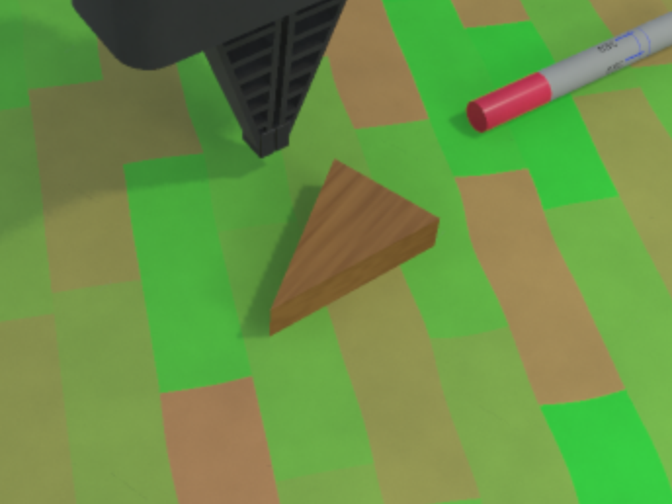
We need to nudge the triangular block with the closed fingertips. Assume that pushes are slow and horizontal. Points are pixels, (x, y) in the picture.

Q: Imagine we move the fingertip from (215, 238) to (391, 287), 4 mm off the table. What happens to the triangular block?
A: It slides, and turns counterclockwise by about 65° (seen from above).

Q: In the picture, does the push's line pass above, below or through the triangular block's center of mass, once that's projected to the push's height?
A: Below it

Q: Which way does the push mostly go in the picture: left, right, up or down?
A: right
